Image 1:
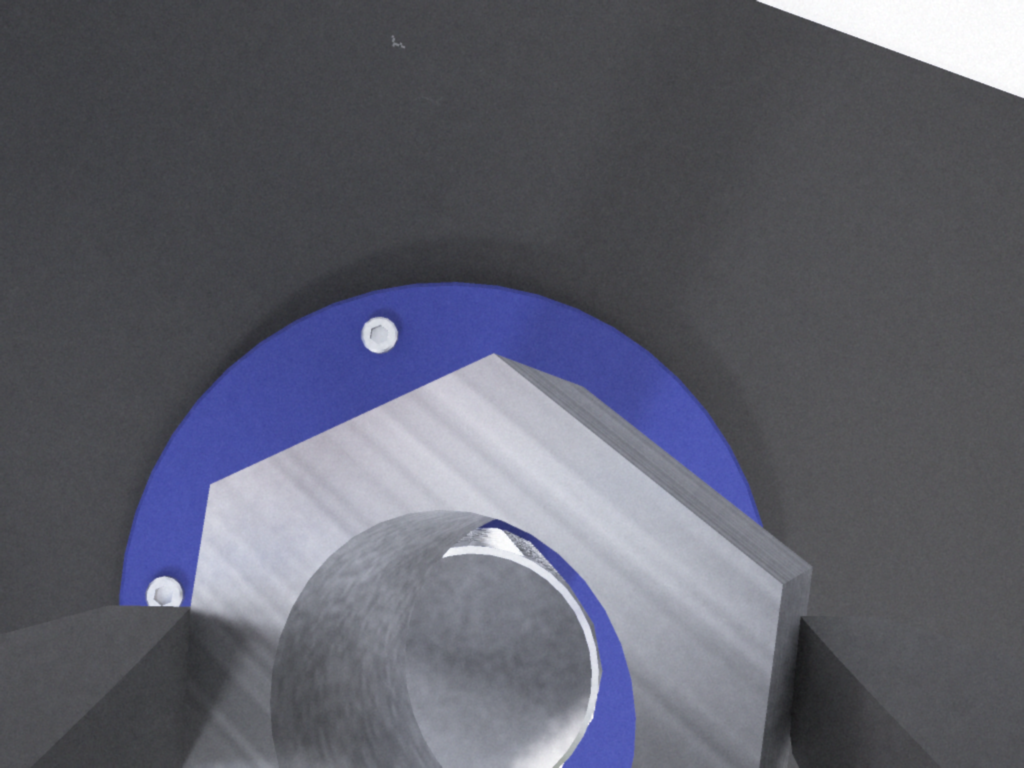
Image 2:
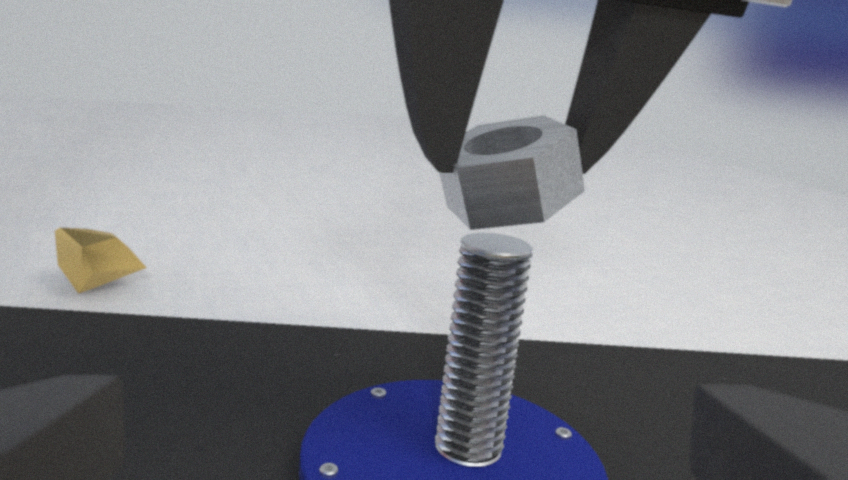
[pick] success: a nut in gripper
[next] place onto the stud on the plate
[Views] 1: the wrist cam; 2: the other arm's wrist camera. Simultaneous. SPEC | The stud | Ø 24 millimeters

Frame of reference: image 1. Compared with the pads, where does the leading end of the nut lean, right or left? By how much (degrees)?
right, 21°

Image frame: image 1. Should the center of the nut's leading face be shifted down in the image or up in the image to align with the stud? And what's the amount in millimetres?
down, 2.7 mm

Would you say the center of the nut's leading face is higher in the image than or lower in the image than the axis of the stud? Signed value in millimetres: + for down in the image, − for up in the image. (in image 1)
-2.7

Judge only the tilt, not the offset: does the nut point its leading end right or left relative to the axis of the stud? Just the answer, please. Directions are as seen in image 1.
right

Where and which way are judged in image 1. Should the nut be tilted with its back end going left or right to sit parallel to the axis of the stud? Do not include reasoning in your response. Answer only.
right

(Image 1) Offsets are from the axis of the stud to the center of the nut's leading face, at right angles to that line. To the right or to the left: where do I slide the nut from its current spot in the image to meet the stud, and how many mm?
To the left, 6.1 mm
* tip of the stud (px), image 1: (472, 674)
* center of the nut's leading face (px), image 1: (545, 665)
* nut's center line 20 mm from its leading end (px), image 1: (444, 708)
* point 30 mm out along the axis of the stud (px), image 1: (460, 748)
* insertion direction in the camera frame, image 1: [-0.01, 0.11, 0.99]
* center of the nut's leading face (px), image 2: (514, 200)
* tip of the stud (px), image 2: (496, 242)
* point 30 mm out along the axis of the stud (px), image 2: (509, 148)
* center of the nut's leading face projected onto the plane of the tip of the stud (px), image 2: (508, 239)
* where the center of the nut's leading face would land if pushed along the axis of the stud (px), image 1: (539, 644)

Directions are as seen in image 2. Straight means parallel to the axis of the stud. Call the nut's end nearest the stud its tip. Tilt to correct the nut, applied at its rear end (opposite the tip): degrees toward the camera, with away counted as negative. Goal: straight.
-11°

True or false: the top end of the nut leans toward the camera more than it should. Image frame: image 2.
True

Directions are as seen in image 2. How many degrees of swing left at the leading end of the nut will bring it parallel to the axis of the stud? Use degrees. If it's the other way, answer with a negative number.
17

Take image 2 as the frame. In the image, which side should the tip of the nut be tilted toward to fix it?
Left
